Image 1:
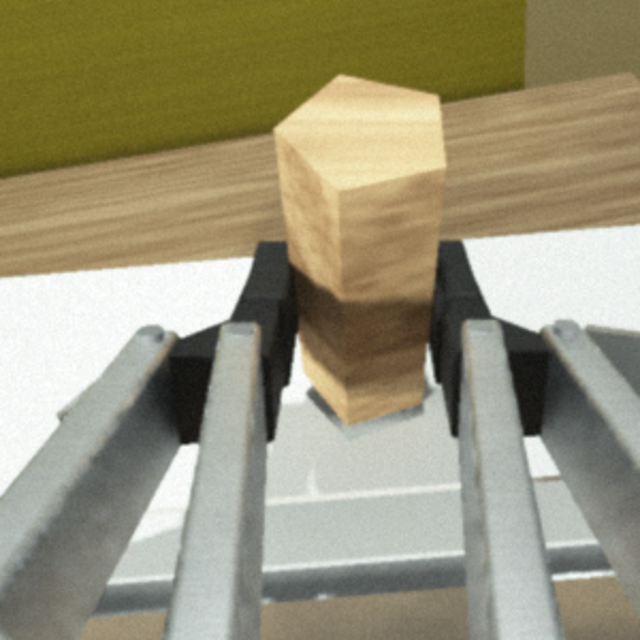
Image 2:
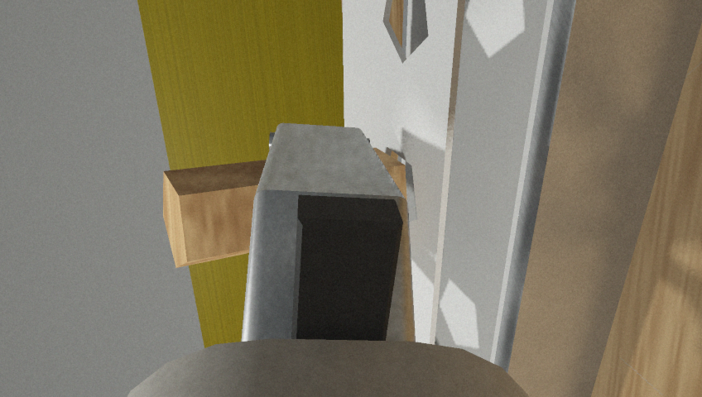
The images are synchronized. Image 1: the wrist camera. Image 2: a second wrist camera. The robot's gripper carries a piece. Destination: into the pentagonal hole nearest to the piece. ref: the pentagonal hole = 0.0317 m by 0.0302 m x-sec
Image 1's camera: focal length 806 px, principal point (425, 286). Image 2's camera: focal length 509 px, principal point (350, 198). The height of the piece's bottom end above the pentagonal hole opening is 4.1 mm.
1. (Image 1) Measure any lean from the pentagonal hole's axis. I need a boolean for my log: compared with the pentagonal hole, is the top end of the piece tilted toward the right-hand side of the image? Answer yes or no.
yes
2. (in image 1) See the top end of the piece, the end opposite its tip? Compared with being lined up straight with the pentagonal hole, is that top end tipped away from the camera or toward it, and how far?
Toward the camera, 8.6 degrees.
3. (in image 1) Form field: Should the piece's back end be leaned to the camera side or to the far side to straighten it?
The back end should be leaned 8.6° to the far side.
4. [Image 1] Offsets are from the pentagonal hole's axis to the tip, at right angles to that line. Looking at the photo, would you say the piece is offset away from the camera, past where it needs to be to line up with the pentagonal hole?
Yes
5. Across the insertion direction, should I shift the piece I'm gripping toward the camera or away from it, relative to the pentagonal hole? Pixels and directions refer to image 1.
I should shift it toward the camera.
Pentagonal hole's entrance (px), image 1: (369, 387)
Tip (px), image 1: (367, 371)
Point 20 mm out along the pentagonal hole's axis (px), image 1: (360, 334)
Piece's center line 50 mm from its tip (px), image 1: (367, 238)
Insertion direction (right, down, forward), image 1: [0.06, 0.72, 0.69]
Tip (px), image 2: (385, 188)
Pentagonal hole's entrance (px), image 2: (397, 188)
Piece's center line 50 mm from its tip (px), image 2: (262, 208)
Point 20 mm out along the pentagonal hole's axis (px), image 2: (349, 198)
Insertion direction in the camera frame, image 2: [0.92, -0.18, 0.34]
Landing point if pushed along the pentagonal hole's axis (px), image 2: (395, 186)
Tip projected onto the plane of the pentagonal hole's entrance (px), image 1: (369, 381)
